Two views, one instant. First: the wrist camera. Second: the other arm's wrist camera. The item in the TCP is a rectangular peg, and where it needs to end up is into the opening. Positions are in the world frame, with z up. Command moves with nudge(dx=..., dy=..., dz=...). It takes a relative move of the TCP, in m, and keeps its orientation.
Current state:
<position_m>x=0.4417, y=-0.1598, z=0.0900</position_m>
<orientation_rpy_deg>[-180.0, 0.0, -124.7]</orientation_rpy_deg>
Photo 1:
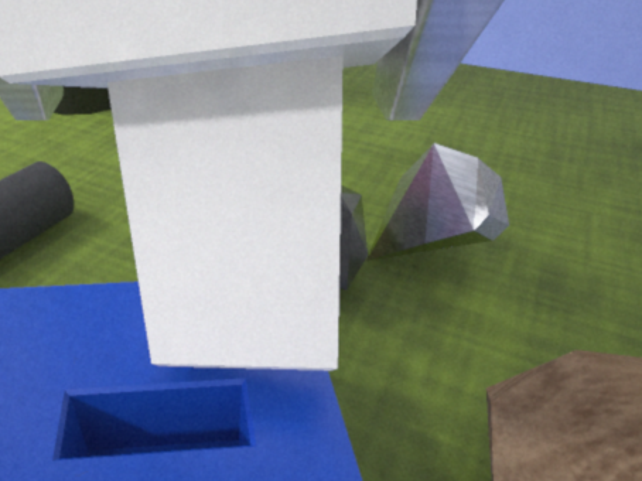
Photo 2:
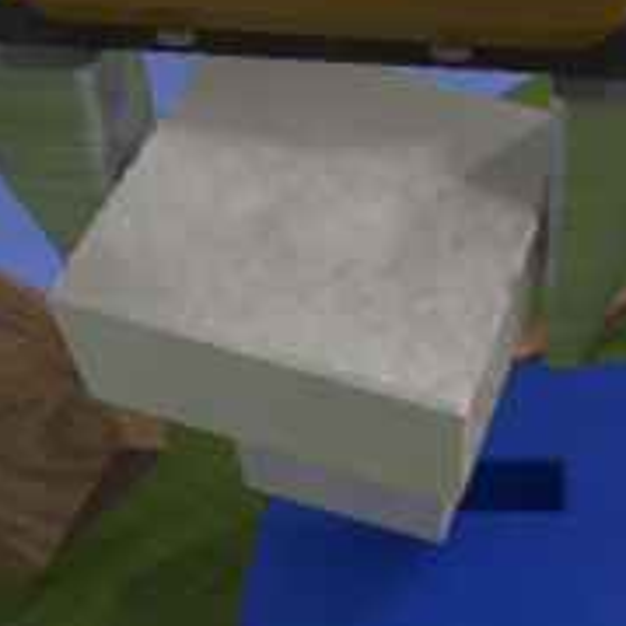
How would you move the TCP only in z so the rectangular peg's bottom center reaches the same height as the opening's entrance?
nudge(dx=0.0000, dy=0.0000, dz=-0.0079)
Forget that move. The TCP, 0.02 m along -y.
nudge(dx=0.0000, dy=-0.0200, dz=0.0000)
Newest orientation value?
[-180.0, 0.0, -124.7]
